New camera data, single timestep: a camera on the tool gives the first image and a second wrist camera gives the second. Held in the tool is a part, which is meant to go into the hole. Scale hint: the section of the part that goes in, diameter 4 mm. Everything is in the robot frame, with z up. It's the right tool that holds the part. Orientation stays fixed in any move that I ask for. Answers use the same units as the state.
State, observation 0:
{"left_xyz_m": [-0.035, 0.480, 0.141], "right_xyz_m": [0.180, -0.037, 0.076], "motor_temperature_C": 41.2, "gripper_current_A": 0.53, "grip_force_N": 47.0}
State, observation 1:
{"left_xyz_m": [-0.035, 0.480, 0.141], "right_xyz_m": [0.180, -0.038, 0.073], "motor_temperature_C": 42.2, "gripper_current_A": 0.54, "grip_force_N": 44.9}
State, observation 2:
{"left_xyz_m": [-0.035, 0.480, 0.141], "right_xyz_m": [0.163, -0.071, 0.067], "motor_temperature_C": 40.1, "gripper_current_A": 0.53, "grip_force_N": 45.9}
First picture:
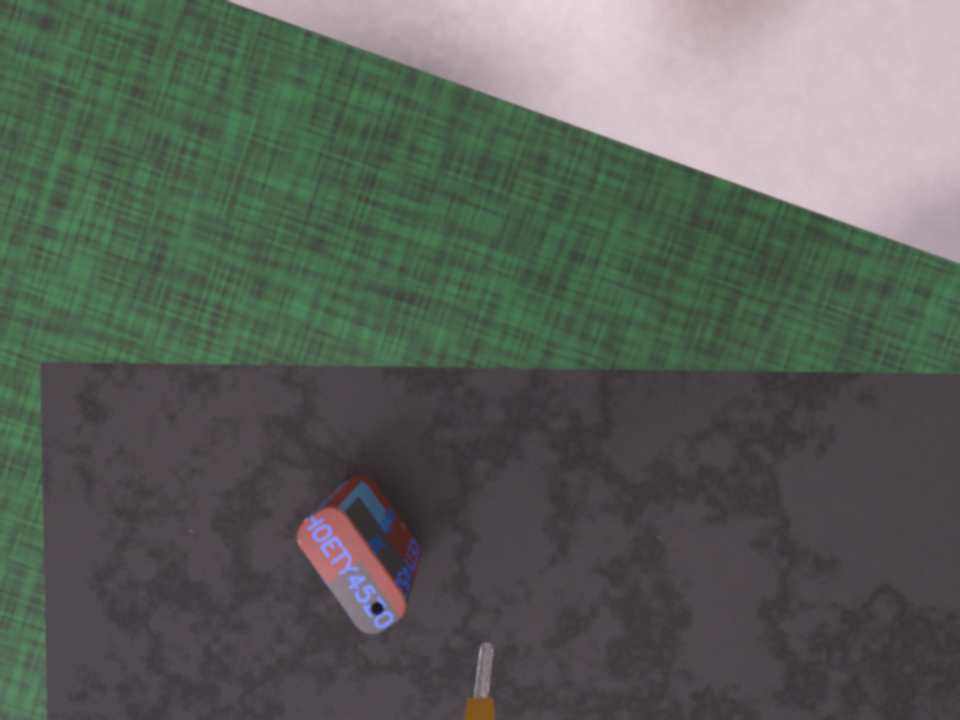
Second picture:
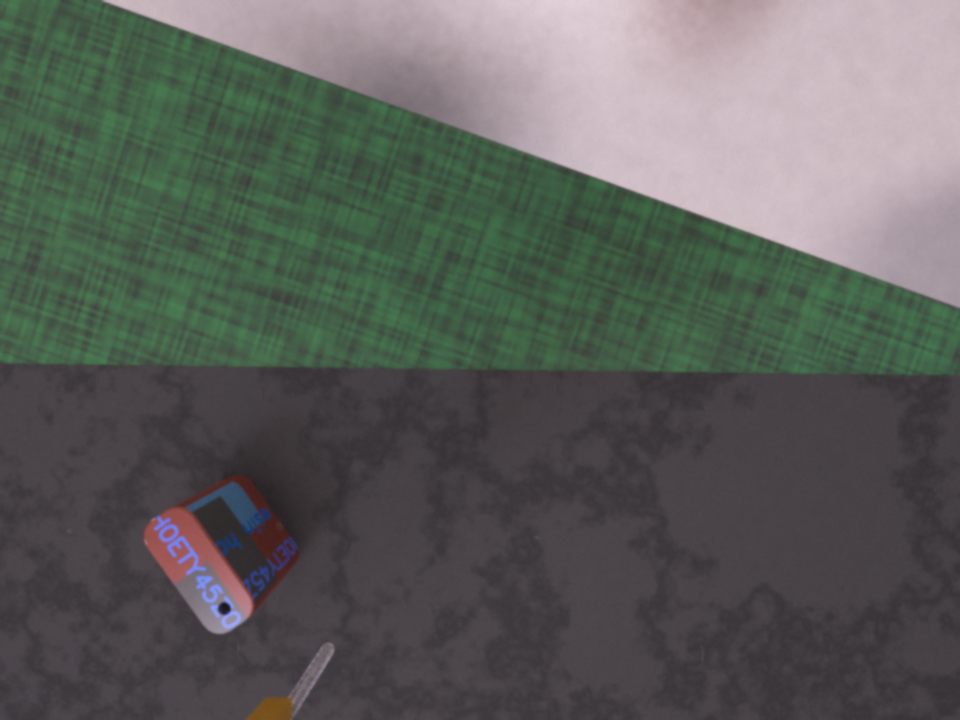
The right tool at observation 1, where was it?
[0.180, -0.038, 0.073]
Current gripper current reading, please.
0.53 A
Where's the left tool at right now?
[-0.035, 0.480, 0.141]
